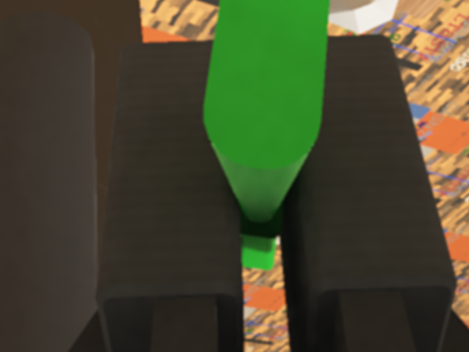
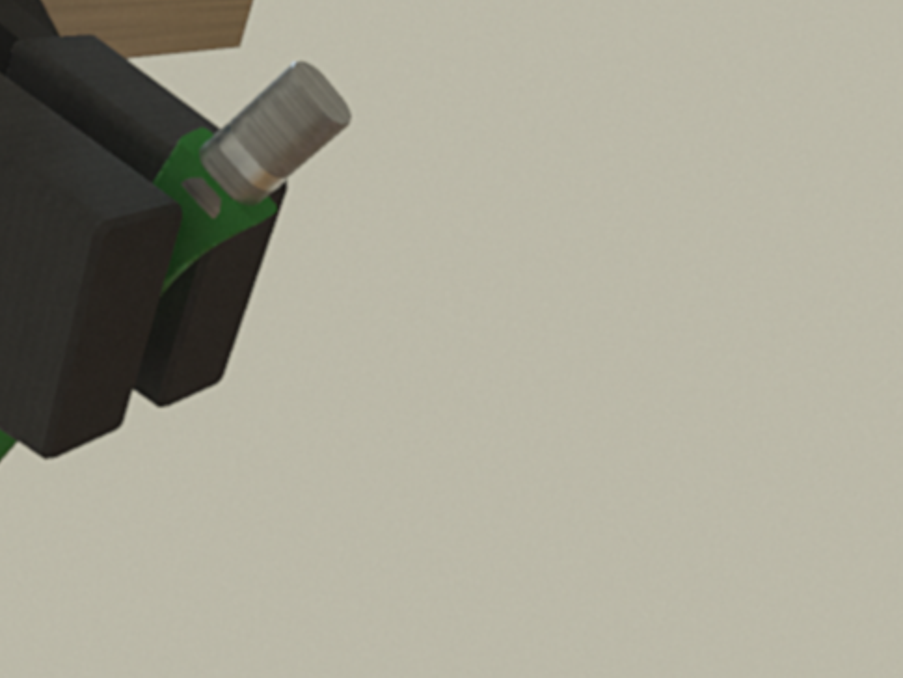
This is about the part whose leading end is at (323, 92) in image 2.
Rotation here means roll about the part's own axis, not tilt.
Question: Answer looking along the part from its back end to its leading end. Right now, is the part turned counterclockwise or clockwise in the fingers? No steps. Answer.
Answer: Clockwise
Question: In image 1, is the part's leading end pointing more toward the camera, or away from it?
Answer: Away
